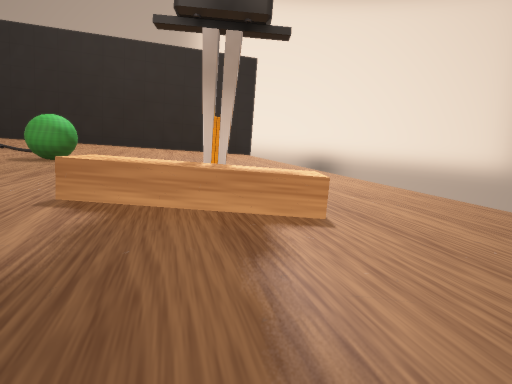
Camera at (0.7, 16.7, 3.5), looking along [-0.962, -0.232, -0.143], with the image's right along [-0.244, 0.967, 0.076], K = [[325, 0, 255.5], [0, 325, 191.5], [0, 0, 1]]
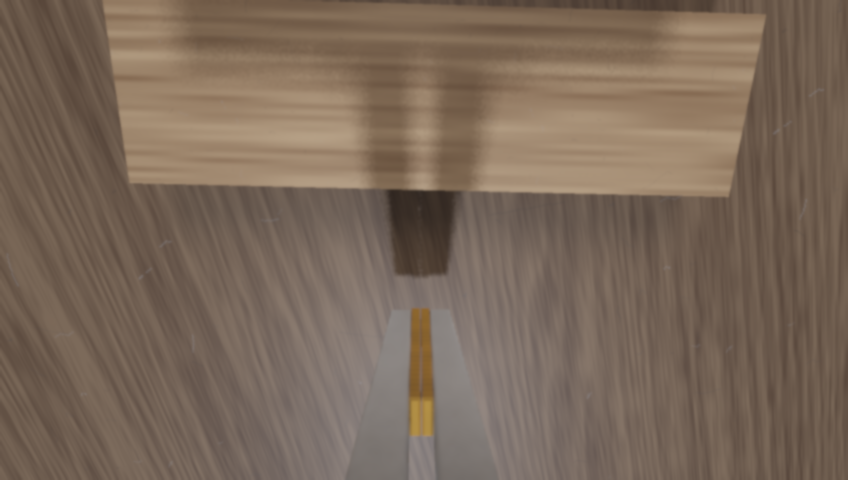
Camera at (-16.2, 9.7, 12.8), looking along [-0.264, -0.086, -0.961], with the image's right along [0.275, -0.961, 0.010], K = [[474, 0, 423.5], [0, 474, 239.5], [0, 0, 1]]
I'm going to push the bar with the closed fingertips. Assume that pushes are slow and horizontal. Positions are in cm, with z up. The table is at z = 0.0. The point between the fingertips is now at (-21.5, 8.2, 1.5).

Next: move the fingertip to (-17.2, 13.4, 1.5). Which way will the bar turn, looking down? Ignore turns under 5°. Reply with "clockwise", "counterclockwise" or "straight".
clockwise

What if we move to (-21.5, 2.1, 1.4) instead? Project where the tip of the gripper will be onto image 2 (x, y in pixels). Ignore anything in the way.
(633, 375)

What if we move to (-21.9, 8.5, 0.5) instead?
(403, 318)

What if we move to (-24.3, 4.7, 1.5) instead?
(510, 439)
